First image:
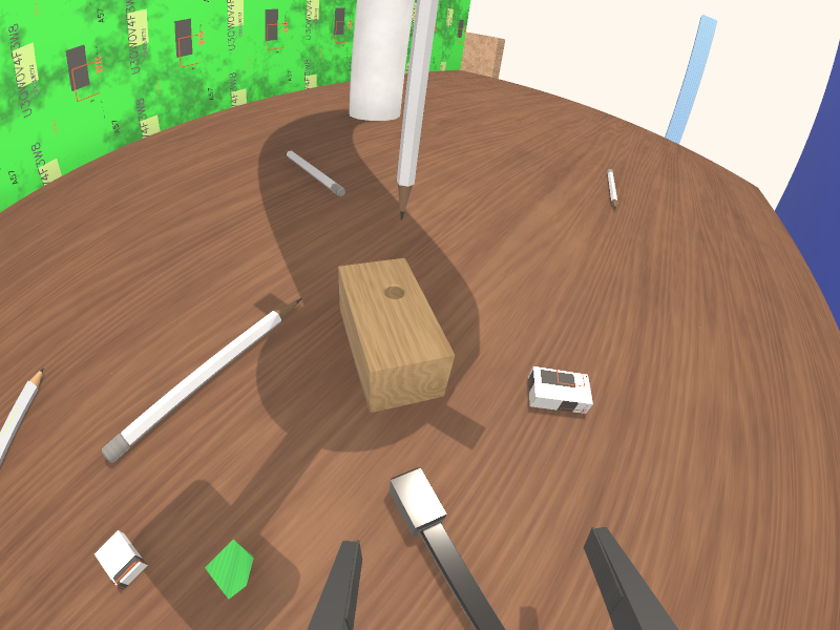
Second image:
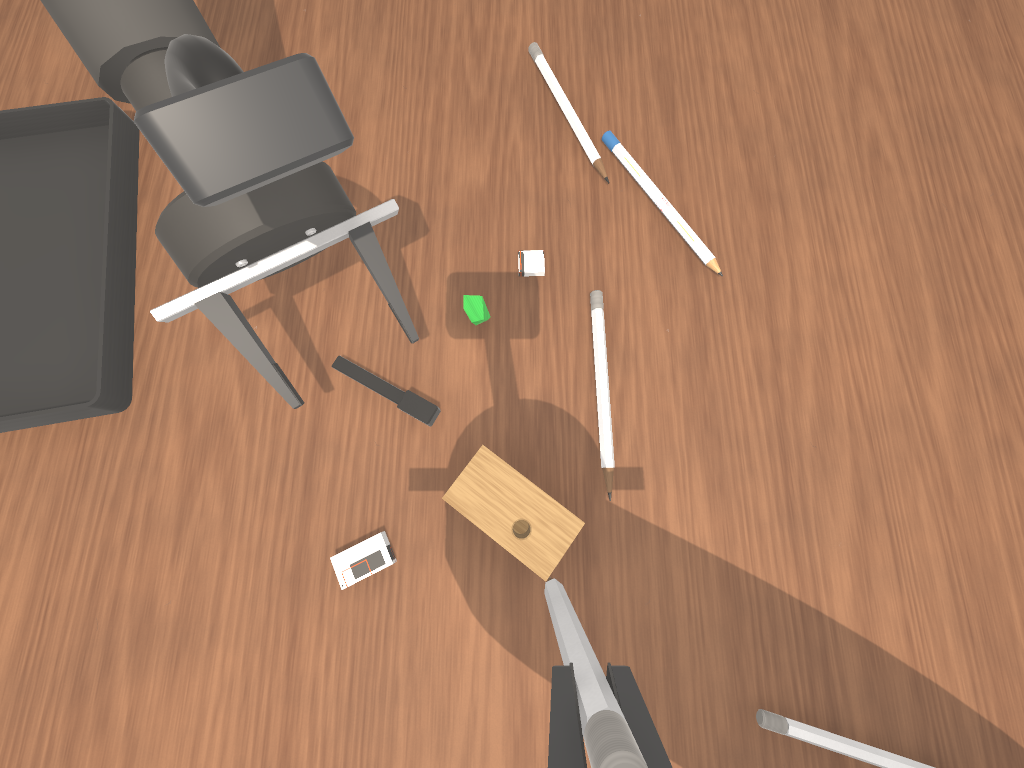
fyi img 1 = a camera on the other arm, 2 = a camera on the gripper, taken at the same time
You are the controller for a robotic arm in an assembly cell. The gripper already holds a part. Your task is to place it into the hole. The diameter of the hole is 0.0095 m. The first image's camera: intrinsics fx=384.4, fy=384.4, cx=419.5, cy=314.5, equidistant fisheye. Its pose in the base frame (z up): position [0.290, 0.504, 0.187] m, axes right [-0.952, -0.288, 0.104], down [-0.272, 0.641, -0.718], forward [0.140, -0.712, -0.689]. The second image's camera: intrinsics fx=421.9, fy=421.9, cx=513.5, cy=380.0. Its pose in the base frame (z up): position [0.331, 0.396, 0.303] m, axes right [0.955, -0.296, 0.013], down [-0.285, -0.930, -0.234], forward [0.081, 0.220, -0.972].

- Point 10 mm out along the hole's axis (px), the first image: (395, 274)
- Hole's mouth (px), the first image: (394, 291)
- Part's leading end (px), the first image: (401, 219)
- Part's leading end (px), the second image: (549, 578)
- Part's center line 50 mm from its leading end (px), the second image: (561, 611)
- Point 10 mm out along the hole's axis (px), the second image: (522, 531)
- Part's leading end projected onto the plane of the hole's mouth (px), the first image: (397, 264)
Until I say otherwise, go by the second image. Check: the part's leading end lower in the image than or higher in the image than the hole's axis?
Lower
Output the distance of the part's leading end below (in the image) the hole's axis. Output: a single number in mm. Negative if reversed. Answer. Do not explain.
+18.4
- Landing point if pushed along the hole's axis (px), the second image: (544, 566)
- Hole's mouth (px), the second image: (521, 529)
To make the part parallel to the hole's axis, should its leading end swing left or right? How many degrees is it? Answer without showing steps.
Left, 1°
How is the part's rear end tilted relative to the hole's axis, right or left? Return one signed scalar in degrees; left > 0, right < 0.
+1
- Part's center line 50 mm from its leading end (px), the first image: (412, 118)
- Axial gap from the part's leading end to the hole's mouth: 26.9 mm
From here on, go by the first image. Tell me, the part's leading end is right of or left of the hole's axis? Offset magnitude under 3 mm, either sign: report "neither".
neither
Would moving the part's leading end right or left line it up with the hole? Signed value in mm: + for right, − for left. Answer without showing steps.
-0.4
